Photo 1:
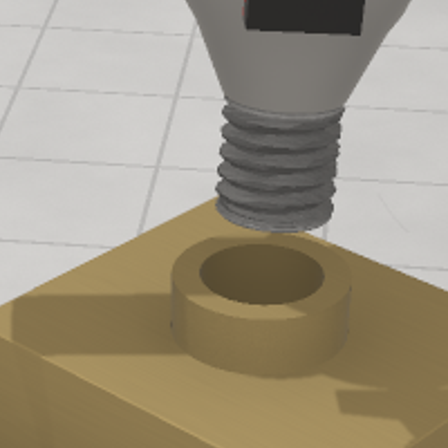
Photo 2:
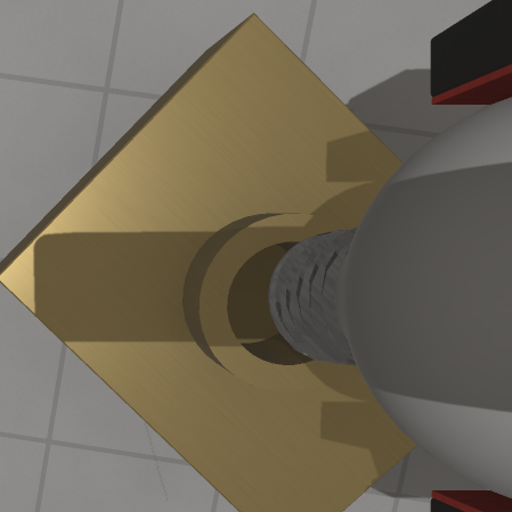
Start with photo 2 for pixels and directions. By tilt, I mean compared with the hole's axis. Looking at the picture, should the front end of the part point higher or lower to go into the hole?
higher

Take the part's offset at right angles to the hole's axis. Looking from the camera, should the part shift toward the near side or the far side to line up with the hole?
Near side

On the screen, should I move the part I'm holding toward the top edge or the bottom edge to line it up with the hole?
bottom
